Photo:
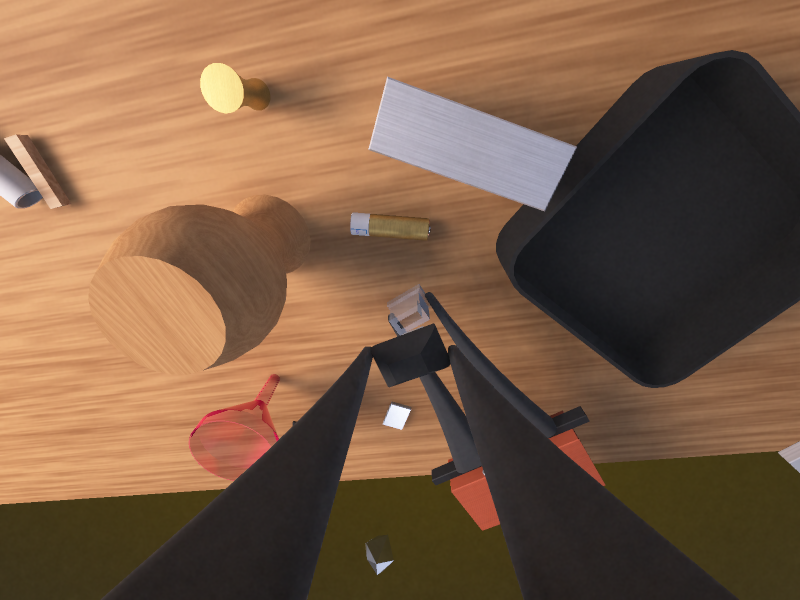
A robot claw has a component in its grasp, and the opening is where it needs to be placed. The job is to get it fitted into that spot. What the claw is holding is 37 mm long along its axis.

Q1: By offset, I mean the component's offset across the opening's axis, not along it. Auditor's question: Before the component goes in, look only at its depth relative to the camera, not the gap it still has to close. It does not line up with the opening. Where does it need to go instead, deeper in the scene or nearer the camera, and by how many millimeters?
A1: Nearer the camera, 2.3 mm
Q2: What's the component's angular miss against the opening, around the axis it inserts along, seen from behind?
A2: 8 degrees clockwise
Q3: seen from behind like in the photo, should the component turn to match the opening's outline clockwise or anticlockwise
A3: anticlockwise
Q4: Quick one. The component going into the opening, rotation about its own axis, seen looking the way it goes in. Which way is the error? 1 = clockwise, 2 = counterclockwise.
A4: 1
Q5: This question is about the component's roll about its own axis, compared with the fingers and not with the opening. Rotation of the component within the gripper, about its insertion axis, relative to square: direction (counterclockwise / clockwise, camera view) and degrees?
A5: counterclockwise, 23°
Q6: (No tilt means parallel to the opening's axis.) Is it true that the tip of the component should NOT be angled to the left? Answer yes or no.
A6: no
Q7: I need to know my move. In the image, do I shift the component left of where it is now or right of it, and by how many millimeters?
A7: Left of it, 2.5 mm
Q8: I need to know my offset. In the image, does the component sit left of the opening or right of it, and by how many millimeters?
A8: Right of it, 2.5 mm
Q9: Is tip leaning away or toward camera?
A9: away
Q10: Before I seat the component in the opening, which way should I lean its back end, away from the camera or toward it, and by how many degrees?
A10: Away from the camera, by 7 degrees.
